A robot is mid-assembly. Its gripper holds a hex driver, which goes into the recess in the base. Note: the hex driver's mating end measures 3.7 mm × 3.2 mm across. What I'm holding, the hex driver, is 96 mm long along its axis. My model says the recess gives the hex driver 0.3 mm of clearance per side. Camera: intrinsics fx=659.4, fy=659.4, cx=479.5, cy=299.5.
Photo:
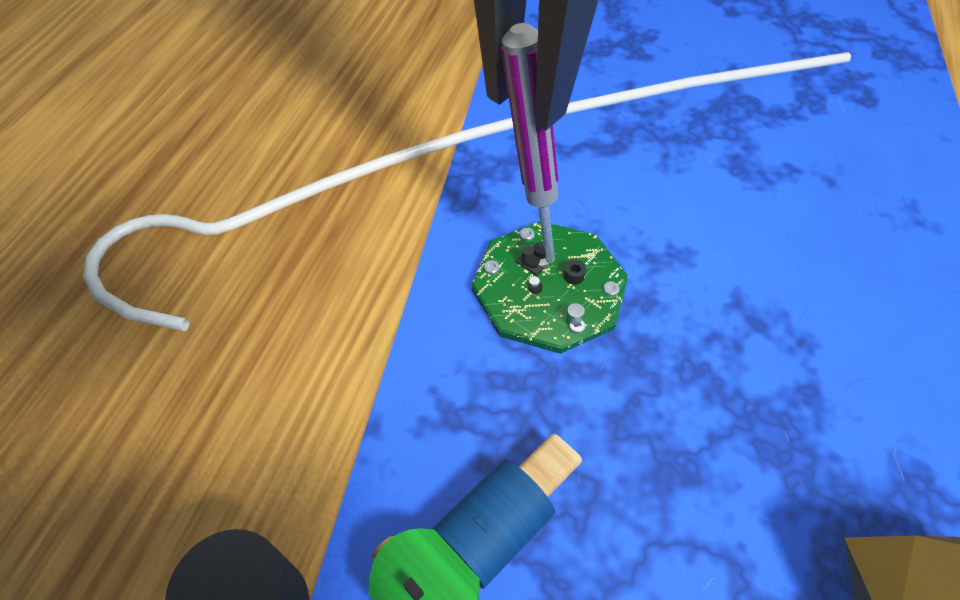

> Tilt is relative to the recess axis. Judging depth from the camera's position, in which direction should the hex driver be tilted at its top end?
Toward the camera's position
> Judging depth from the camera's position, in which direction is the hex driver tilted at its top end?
Away from the camera's position
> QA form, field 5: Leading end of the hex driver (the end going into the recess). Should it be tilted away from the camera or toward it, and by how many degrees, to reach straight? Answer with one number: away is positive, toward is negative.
4°
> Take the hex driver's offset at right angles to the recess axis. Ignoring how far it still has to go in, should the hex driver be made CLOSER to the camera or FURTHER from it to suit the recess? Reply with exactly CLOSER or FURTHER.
CLOSER
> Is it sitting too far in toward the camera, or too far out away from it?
Too far out away from it
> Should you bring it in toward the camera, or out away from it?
In toward the camera
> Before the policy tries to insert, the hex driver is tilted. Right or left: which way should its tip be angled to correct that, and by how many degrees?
Left, 11 degrees
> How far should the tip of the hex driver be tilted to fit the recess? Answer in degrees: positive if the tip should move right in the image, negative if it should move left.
-11°
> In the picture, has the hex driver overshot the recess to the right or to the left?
It has overshot to the left.
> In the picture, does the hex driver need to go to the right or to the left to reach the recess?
It needs to go to the right.
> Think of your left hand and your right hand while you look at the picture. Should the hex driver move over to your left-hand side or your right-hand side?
It should move over to the right-hand side.
